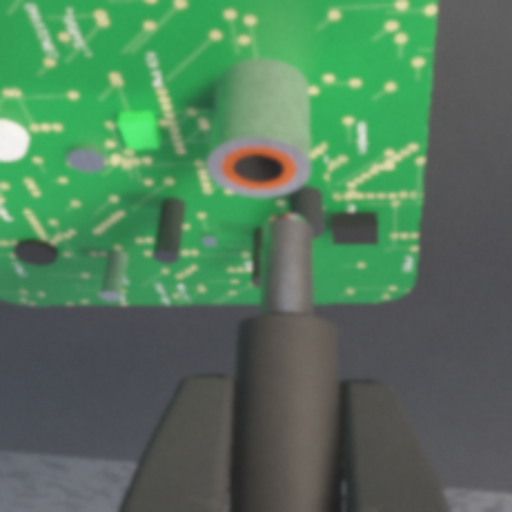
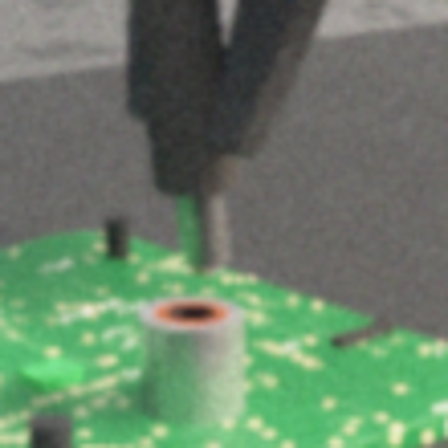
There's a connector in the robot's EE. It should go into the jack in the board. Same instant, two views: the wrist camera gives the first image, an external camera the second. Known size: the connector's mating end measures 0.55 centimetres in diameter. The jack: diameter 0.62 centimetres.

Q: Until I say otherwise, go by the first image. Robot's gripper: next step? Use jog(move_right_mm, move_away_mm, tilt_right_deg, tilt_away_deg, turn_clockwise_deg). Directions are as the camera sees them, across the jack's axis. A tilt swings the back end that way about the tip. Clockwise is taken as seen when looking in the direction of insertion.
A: jog(-3.5, -0.1, 0, -7, 0)
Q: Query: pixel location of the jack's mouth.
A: [258, 168]
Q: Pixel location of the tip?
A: [287, 220]
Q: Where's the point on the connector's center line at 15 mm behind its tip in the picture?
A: [286, 373]
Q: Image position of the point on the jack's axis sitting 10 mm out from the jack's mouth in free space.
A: [255, 248]
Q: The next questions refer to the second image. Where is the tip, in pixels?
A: [207, 268]
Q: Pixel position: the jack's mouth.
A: [191, 313]
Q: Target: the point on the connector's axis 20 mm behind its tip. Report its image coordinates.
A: [188, 109]
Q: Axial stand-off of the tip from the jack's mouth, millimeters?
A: 6.5 mm
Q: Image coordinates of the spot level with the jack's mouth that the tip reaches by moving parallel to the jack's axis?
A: [208, 321]
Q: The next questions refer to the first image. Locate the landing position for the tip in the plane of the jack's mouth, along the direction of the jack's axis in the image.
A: [287, 170]
